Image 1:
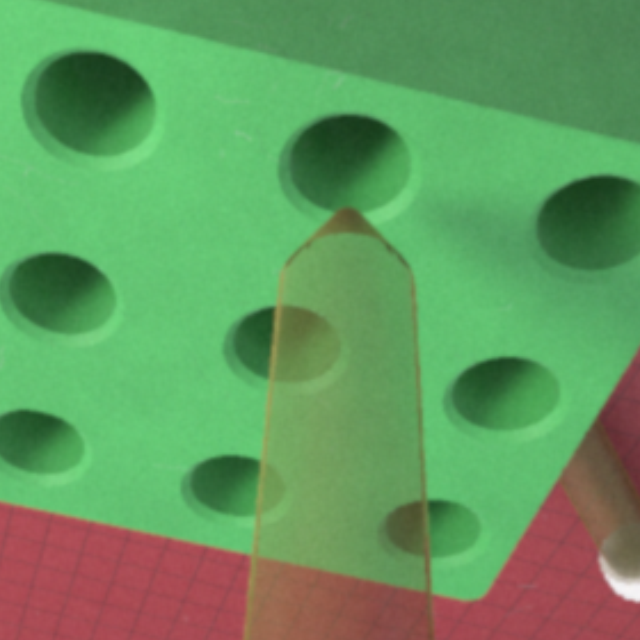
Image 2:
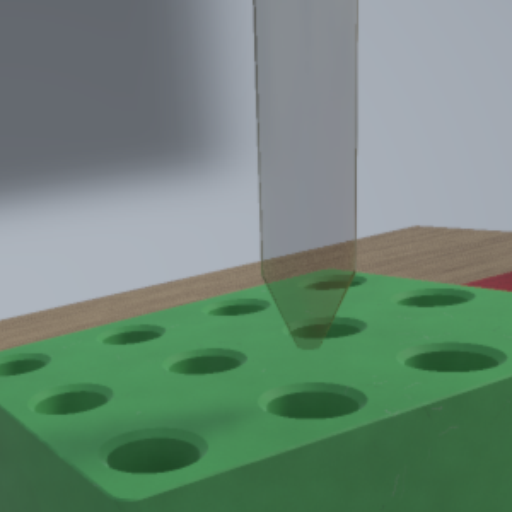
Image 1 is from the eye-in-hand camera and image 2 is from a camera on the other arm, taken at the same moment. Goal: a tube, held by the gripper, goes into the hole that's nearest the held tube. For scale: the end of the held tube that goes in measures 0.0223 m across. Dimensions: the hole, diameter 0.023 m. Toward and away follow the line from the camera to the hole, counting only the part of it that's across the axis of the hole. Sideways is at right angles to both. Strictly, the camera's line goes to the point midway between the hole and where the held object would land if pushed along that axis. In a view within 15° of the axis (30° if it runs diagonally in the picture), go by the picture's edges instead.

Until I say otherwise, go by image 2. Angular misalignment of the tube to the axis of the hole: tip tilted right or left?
Left
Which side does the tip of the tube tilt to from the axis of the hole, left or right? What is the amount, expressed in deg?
3 degrees left
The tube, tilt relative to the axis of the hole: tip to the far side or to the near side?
Far side
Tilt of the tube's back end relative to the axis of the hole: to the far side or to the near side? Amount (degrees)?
2 degrees to the near side
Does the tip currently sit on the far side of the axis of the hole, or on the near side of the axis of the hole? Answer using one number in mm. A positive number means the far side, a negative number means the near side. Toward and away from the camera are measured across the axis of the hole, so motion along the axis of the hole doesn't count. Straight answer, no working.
-0.2
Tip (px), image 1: [348, 220]
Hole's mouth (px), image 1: [349, 172]
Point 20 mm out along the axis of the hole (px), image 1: [347, 239]
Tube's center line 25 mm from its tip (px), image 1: [346, 307]
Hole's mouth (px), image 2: [311, 399]
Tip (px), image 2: [308, 346]
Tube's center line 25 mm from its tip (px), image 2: [307, 253]
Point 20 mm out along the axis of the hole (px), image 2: [306, 328]
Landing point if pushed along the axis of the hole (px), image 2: [312, 399]
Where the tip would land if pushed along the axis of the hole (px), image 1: [349, 170]
